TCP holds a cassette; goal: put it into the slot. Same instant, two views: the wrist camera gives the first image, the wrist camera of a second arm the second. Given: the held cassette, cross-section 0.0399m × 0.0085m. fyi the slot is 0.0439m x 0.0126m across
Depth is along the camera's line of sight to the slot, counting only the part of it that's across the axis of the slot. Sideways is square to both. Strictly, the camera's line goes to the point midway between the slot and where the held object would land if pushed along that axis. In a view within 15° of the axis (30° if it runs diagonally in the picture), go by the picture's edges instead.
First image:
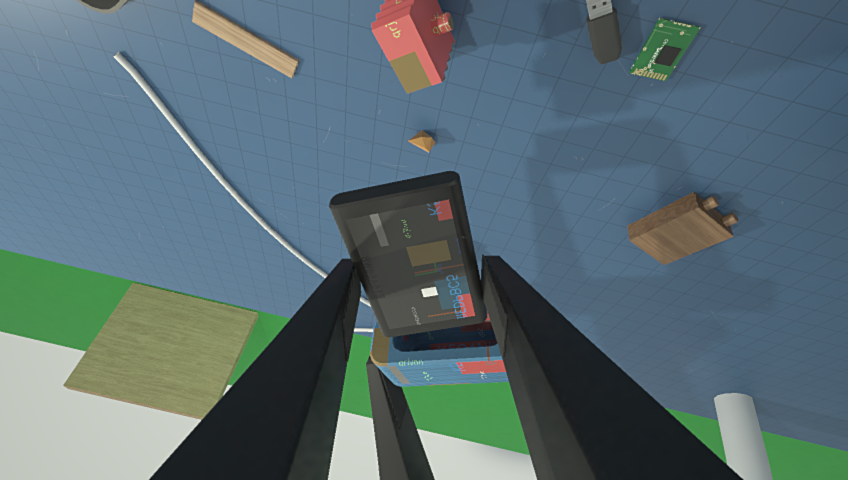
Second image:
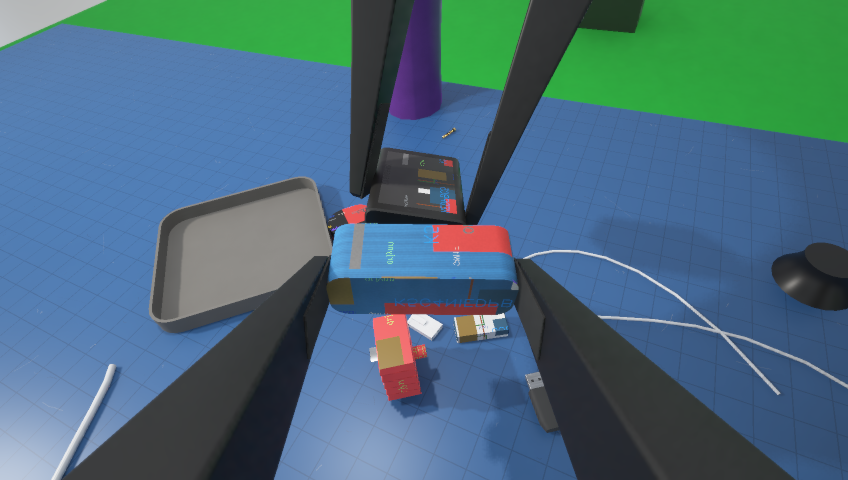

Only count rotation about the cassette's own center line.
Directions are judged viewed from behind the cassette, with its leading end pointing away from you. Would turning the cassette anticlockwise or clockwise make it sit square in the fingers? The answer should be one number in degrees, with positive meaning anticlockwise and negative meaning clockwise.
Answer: 2
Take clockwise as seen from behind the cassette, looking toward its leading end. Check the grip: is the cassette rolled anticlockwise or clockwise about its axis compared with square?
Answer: clockwise
